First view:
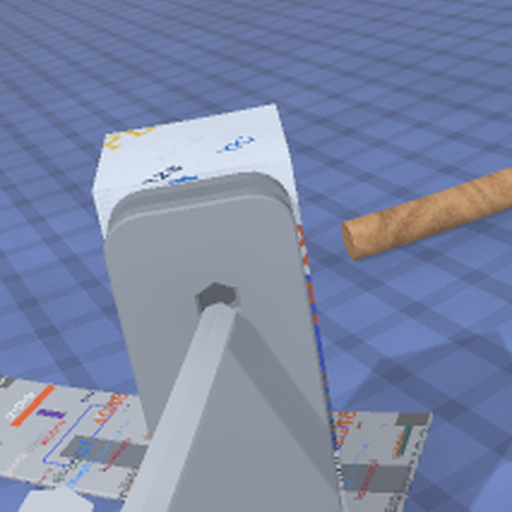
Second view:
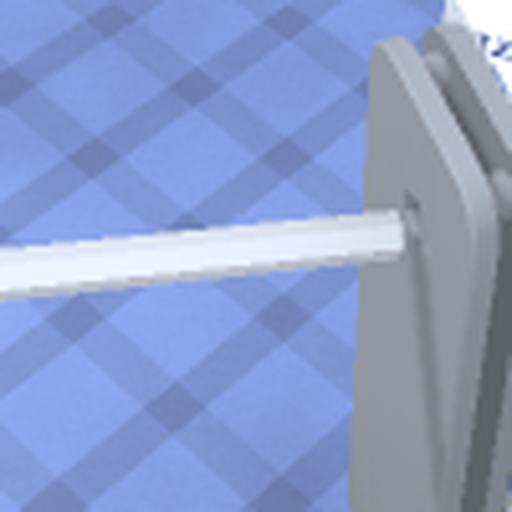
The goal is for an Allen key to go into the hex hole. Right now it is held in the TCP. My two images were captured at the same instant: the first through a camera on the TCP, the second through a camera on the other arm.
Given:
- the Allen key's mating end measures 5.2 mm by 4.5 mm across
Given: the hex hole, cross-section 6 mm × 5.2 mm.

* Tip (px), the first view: (220, 315)
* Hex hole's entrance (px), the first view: (218, 302)
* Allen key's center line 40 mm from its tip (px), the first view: (158, 480)
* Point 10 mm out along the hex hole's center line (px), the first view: (220, 337)
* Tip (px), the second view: (400, 234)
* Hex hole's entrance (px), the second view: (415, 222)
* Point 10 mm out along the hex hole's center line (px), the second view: (327, 249)
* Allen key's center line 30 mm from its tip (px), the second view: (114, 263)
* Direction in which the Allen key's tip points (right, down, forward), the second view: [0.97, -0.07, 0.25]
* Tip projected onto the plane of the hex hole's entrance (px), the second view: (415, 230)
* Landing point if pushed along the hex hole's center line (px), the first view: (220, 310)

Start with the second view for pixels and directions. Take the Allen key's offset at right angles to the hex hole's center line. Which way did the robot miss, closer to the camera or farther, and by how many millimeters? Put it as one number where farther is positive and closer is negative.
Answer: +1.1 mm

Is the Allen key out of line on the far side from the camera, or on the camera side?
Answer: On the far side from the camera, 1.1 mm.

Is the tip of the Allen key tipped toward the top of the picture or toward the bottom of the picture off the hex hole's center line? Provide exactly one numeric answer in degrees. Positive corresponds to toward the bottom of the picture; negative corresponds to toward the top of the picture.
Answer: 11

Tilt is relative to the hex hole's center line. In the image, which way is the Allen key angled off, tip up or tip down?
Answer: Tip down

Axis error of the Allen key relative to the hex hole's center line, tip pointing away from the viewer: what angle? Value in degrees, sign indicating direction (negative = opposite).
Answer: -3

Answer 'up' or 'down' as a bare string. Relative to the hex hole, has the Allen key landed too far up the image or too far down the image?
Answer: down

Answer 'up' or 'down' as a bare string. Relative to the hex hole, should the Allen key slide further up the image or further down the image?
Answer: up

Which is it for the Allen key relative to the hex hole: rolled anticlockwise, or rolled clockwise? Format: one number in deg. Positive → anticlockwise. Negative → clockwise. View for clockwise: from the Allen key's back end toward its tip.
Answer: -13
